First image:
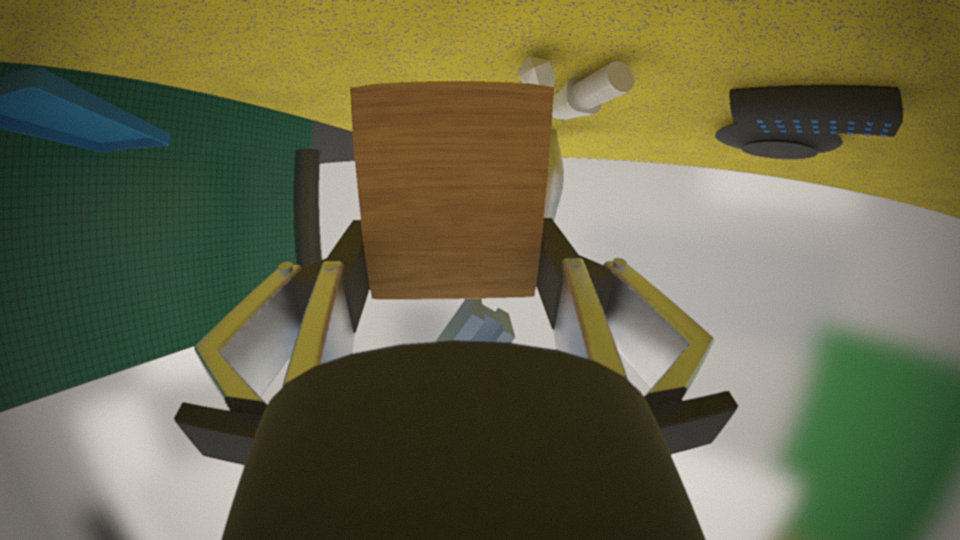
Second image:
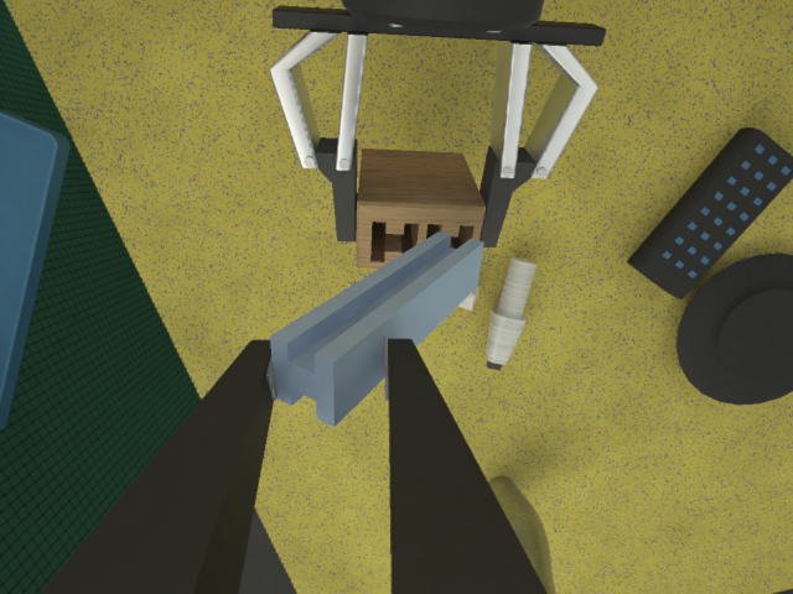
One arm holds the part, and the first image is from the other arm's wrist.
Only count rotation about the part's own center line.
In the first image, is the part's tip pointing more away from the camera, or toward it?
Toward
